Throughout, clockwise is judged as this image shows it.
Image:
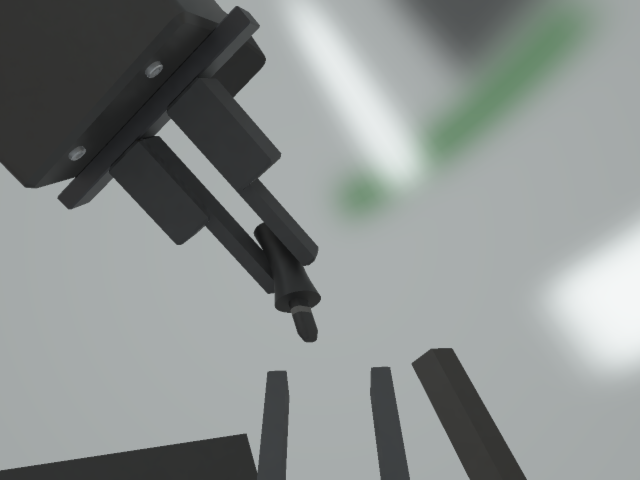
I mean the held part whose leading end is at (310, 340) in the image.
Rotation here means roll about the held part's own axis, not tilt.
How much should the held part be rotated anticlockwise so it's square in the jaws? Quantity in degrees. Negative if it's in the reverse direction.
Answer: -10
